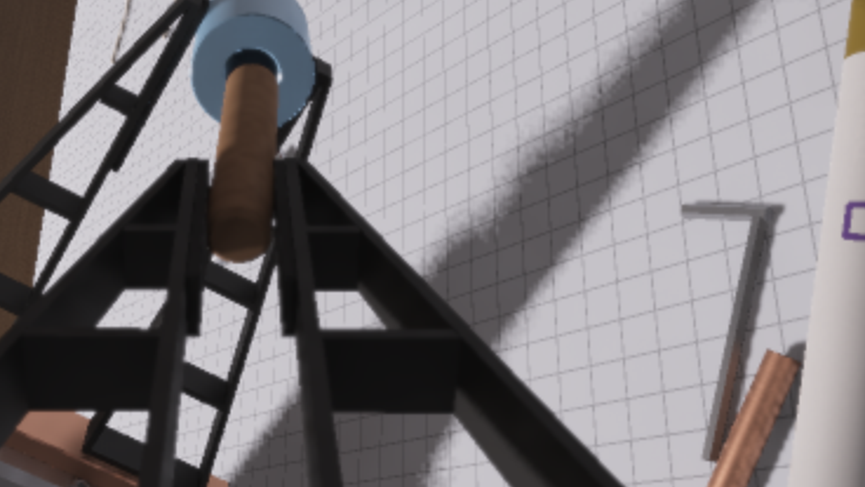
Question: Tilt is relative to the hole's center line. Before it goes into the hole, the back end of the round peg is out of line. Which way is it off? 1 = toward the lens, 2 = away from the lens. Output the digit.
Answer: 2
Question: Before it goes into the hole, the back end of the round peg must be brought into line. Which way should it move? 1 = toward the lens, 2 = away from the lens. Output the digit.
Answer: 1
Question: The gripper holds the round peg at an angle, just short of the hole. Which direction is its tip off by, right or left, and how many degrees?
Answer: Right, 2 degrees
